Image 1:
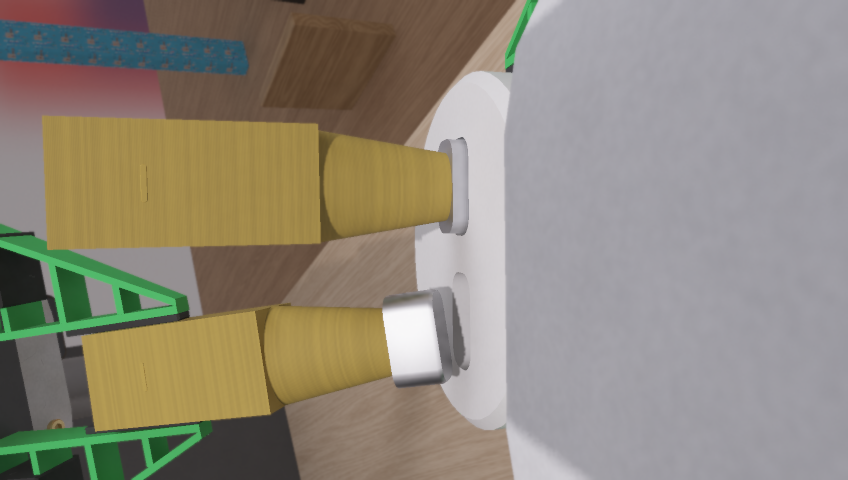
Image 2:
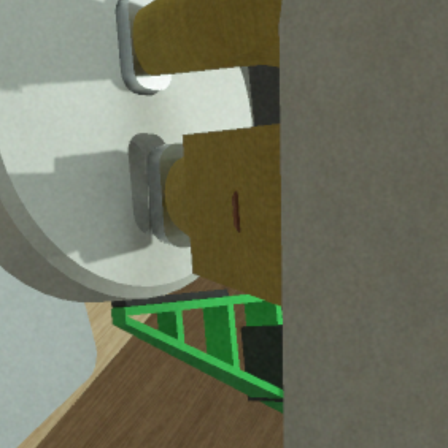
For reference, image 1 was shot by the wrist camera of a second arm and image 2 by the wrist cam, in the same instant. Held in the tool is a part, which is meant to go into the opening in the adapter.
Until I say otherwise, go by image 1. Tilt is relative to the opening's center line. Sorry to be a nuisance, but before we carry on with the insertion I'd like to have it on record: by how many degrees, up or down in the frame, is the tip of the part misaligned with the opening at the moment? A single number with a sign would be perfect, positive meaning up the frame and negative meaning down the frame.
+3°
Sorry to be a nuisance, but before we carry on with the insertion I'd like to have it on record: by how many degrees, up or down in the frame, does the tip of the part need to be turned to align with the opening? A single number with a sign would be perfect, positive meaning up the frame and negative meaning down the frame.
-3°
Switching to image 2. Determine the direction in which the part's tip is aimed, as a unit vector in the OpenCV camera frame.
[-0.26, -0.03, 0.97]
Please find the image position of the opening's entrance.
(151, 183)
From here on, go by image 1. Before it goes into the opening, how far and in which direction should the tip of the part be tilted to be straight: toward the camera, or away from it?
30° away from the camera
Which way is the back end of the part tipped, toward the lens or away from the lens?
Away from the lens
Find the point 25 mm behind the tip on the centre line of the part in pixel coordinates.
(327, 349)
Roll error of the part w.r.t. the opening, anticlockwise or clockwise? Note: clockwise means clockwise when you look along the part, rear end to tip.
Anticlockwise
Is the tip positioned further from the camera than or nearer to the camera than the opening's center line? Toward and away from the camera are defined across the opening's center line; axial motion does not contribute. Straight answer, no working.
Nearer
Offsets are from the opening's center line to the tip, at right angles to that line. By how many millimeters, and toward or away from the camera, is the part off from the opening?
1 mm toward the camera.
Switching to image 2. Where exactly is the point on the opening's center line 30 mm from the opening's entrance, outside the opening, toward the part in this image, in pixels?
(273, 158)
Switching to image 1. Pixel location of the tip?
(442, 335)
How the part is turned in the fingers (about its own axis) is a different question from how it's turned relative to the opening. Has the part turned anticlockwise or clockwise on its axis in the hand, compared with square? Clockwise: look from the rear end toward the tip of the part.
Anticlockwise
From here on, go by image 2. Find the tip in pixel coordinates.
(173, 193)
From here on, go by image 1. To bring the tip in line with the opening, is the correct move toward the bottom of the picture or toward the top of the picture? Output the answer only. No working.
Up
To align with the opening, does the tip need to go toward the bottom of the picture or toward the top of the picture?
Up
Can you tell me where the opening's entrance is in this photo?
(461, 320)
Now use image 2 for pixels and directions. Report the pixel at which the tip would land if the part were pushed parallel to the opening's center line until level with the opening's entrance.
(157, 196)
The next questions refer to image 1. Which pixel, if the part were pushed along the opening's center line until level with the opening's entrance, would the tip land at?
(463, 333)
